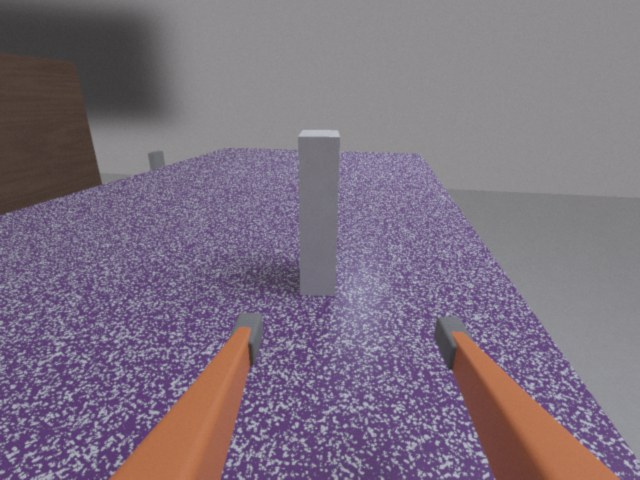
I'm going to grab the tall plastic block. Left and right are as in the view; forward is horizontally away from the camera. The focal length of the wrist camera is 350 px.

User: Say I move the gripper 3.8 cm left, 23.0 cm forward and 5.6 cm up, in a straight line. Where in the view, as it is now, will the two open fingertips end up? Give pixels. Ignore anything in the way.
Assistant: (256, 134) and (330, 135)

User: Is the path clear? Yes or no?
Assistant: No

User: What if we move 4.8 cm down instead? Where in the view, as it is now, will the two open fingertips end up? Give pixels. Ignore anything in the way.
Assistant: (268, 408) and (421, 412)

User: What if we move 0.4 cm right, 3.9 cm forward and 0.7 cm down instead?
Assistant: (281, 292) and (417, 295)
